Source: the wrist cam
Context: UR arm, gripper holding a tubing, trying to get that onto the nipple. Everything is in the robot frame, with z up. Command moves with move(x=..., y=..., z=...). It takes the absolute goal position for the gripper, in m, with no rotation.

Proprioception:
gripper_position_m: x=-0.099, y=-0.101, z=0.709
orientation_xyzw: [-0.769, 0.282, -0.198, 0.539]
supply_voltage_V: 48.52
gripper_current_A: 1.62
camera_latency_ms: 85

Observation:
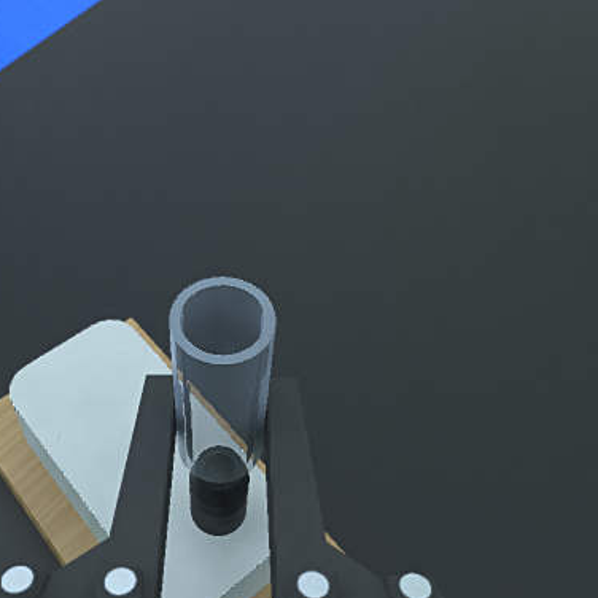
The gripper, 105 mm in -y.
move(x=-0.099, y=-0.206, z=0.709)
